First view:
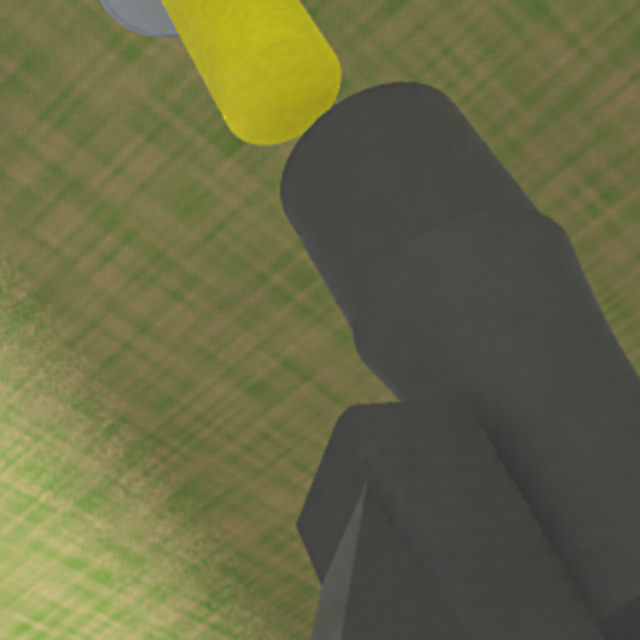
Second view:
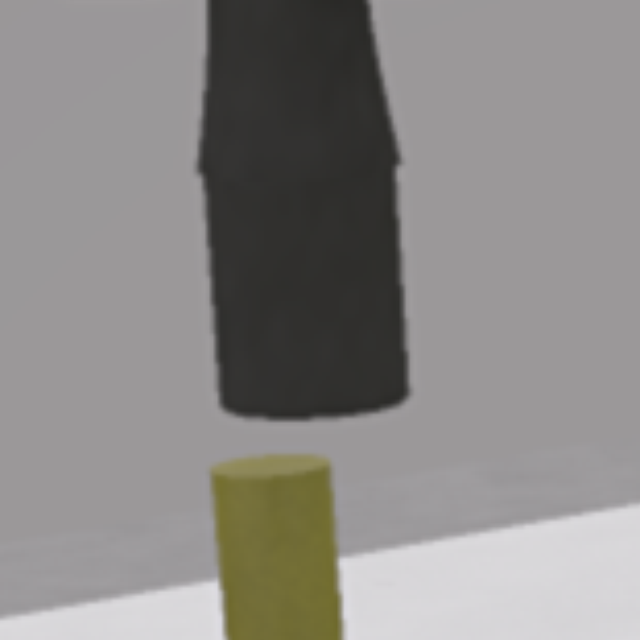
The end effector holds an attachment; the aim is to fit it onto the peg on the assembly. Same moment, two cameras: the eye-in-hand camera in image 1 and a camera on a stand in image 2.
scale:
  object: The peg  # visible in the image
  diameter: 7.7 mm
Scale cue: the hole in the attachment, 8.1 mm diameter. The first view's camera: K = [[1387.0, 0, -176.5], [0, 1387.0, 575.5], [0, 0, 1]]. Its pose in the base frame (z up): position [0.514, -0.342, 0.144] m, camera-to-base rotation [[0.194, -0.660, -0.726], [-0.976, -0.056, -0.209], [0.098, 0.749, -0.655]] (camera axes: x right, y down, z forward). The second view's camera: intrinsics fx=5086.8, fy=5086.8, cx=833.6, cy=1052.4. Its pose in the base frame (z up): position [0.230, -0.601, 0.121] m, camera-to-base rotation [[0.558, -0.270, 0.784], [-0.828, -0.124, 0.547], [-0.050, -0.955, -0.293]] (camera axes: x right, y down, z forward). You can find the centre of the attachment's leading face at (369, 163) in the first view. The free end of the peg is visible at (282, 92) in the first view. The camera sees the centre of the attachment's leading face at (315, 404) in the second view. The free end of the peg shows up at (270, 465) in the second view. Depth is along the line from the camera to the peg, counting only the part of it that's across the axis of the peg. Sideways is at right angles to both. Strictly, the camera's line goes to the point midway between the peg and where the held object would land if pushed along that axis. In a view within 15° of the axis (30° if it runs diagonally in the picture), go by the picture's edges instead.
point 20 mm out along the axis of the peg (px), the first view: (393, 277)
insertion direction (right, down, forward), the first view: [-0.10, -0.75, 0.65]
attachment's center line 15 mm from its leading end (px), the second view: (299, 163)
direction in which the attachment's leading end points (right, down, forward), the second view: [0.04, 0.96, 0.29]
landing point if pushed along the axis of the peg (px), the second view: (320, 475)
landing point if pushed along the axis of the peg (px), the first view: (345, 126)

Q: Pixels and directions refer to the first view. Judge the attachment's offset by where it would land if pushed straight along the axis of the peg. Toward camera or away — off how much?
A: 5 mm away from the camera.

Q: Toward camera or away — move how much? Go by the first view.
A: 5 mm toward the camera.

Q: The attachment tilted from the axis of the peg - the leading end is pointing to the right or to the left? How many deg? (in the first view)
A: 1° left
